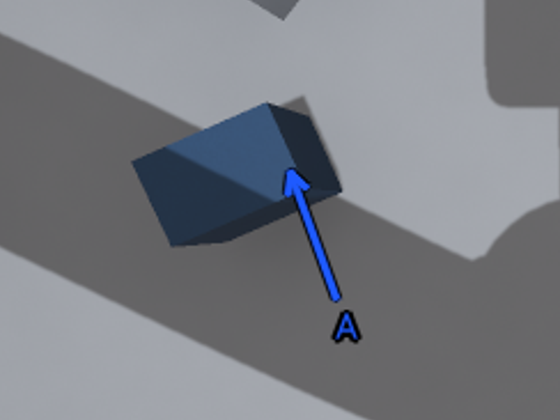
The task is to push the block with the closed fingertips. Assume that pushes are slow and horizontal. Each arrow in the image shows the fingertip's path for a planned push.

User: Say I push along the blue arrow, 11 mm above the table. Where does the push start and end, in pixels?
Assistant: From (336, 297) to (290, 172)

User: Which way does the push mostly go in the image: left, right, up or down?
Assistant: up

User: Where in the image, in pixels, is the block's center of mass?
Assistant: (245, 177)

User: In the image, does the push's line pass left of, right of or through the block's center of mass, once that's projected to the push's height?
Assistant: Right of it

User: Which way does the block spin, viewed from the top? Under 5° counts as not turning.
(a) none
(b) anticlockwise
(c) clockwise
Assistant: b
